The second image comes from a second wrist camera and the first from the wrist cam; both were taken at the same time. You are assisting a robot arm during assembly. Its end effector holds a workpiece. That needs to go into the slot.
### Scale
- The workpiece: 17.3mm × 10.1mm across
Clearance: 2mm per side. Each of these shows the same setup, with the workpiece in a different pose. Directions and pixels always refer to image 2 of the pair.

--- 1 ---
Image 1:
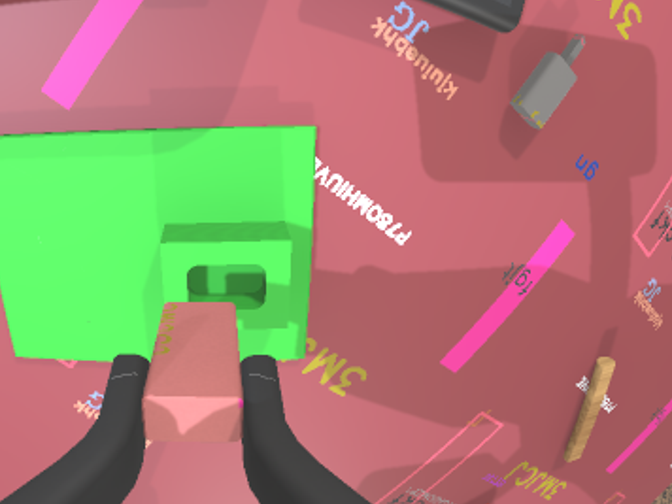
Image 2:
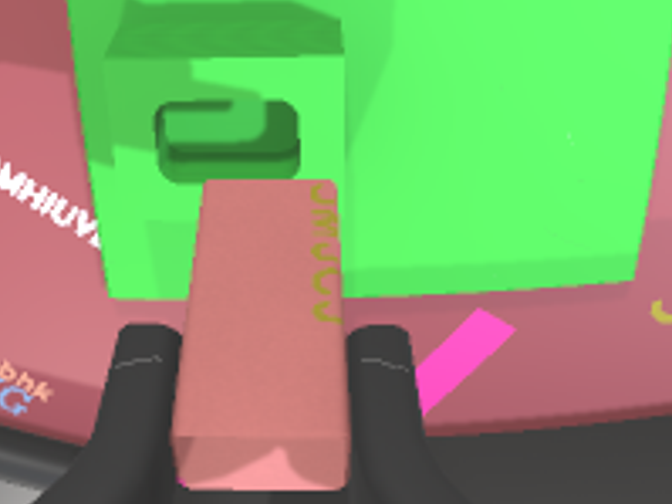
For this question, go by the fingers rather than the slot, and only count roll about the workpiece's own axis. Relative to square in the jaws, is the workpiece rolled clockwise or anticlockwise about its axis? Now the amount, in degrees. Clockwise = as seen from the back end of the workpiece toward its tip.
0.0 degrees
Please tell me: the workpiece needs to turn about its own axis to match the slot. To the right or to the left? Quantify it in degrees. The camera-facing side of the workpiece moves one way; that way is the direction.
Left, 1.3 degrees

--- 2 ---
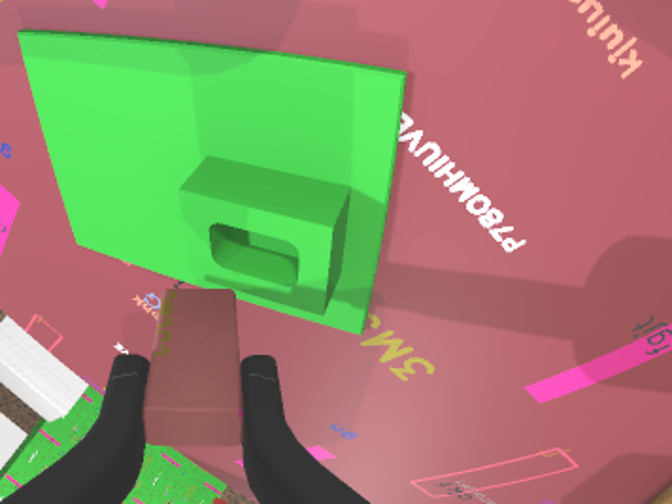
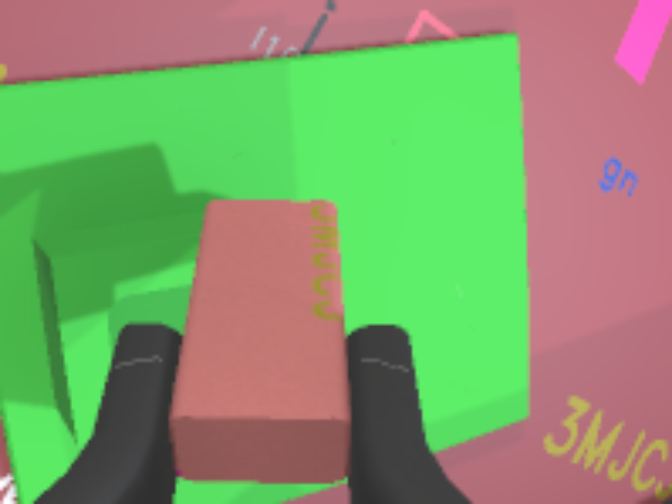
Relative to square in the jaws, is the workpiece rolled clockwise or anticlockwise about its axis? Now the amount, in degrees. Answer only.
0.0 degrees
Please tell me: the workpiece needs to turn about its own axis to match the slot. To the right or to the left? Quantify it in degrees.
0.0 degrees
